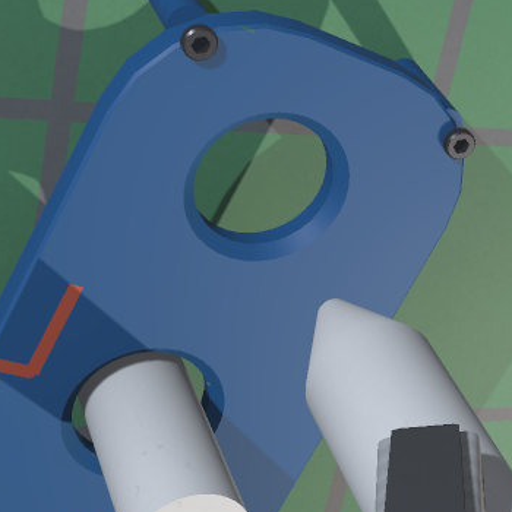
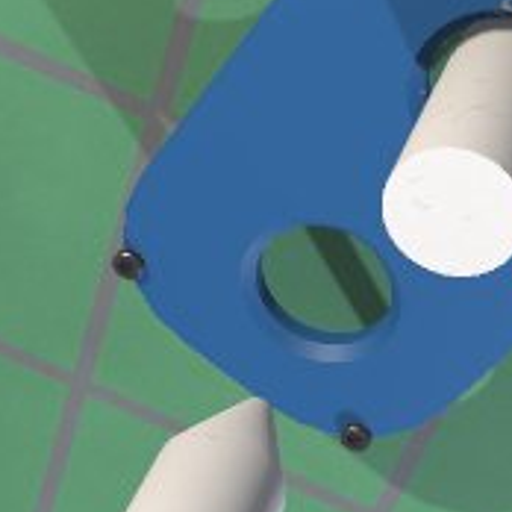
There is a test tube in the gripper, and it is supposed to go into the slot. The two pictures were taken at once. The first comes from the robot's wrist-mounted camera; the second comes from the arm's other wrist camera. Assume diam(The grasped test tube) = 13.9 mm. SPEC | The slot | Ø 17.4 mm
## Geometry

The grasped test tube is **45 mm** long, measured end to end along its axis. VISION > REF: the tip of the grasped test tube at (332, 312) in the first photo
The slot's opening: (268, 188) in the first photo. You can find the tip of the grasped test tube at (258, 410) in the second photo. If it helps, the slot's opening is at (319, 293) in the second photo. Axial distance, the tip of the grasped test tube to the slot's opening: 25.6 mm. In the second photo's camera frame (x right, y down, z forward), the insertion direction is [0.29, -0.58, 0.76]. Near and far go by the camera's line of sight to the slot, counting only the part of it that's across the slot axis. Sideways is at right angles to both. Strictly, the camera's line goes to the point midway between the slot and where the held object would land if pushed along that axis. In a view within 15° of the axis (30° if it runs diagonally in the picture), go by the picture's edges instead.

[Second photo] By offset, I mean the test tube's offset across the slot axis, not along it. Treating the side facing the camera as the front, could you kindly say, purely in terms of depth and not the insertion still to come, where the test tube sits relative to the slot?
In front of it

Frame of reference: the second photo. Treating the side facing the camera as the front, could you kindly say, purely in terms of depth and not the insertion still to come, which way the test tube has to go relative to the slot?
Toward the back

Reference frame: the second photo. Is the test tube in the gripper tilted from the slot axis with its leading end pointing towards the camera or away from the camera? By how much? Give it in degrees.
0.1 degrees away

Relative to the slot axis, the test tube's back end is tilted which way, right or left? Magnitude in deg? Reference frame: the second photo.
0.1 degrees right
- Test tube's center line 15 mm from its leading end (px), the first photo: (379, 392)
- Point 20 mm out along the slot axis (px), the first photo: (319, 275)
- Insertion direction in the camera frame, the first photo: [-0.43, -0.52, 0.74]
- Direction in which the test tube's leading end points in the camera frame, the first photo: [-0.43, -0.52, 0.74]
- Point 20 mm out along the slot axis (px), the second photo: (270, 388)
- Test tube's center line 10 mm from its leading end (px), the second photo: (228, 467)
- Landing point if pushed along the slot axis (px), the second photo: (322, 285)
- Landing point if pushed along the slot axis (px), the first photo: (266, 197)
